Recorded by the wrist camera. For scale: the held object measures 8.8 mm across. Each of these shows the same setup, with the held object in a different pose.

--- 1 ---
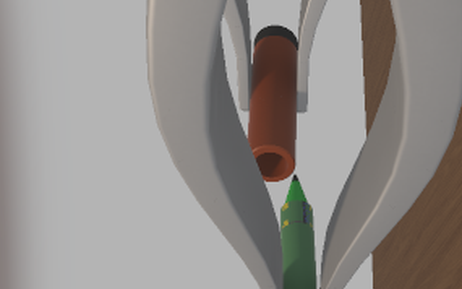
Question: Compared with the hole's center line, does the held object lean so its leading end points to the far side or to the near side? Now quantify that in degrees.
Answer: 0 degrees

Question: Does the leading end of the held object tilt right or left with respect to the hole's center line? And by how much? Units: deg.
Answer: Left, 3 degrees

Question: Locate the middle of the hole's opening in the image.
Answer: (270,165)

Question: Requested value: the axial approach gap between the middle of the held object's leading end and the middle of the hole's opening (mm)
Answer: 0.2 mm

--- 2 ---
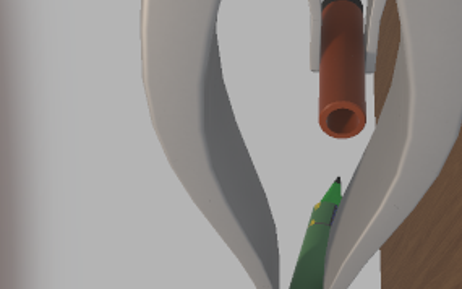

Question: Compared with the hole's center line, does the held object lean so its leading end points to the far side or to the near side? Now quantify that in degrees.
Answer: 0 degrees

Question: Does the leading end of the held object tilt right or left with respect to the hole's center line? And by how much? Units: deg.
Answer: Right, 12 degrees

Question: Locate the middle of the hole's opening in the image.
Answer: (342,121)

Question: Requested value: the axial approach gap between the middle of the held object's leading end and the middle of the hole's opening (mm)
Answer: 18.3 mm

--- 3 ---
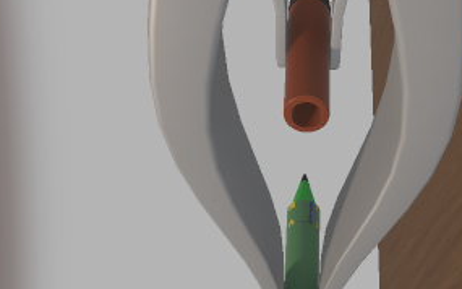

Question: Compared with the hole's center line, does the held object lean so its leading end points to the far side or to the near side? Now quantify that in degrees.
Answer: 0 degrees

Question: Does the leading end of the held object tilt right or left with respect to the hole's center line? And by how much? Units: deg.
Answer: 0 degrees

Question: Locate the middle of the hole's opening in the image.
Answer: (306,115)

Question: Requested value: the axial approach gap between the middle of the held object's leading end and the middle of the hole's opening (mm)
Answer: 24.0 mm

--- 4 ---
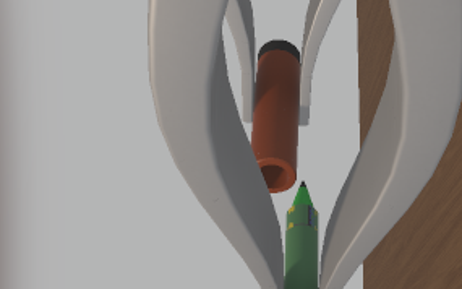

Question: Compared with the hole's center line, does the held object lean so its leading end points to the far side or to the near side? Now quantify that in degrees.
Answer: Far side, 4 degrees

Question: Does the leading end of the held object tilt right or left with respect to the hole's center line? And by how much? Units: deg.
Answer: 0 degrees

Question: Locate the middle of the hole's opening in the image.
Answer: (272,176)

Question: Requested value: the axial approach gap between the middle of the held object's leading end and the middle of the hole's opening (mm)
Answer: 1.4 mm

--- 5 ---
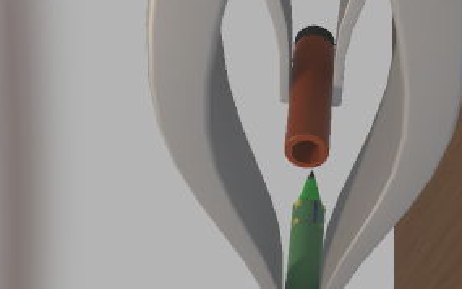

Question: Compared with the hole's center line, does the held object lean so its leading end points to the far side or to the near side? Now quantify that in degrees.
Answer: Near side, 2 degrees

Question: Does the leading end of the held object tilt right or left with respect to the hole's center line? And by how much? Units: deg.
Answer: Right, 1 degree

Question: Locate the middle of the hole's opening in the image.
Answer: (306,152)

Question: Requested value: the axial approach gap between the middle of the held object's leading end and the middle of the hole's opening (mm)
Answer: 19.3 mm

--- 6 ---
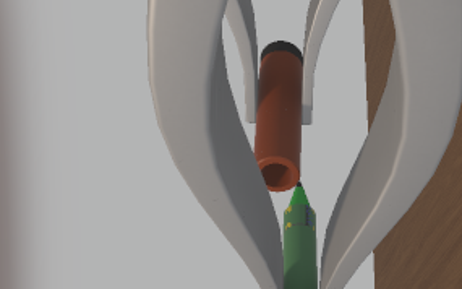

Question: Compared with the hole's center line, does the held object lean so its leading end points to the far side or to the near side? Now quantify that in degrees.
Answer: Far side, 3 degrees

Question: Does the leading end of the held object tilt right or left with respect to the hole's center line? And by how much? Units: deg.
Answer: Left, 1 degree

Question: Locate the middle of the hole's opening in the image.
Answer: (276,175)

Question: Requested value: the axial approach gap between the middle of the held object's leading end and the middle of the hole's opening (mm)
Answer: 2.6 mm

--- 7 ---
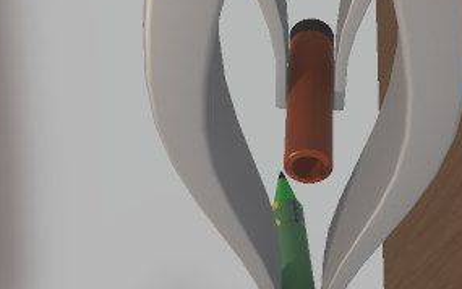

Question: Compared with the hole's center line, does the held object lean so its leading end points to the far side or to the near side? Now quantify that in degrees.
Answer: Far side, 3 degrees

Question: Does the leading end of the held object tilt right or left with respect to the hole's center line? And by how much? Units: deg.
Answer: Left, 8 degrees

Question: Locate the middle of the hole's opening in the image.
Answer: (308,168)

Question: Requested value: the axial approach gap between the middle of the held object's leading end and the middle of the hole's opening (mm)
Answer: 1.6 mm
